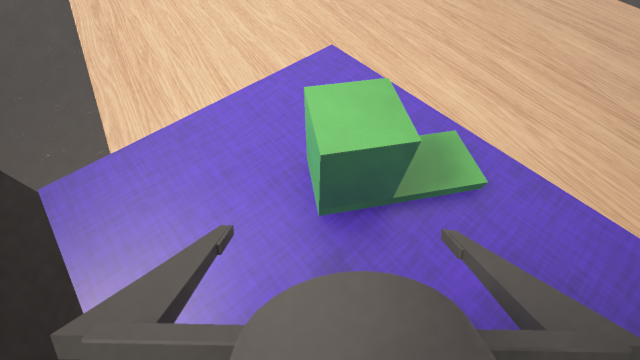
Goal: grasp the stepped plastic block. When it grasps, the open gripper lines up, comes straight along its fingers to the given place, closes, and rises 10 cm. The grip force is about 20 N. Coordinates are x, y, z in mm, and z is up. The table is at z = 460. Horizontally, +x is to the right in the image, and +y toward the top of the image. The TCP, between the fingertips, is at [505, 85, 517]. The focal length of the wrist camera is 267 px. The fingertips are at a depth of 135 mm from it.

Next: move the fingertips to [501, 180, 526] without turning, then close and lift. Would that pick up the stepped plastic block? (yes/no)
yes

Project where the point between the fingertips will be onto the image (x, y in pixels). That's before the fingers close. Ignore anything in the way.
[327, 93]

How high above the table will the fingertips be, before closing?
66 mm

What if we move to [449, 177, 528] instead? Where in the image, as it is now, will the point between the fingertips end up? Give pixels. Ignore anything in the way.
[249, 92]

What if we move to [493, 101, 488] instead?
[314, 224]

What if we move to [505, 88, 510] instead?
[336, 230]

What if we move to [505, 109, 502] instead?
[334, 202]
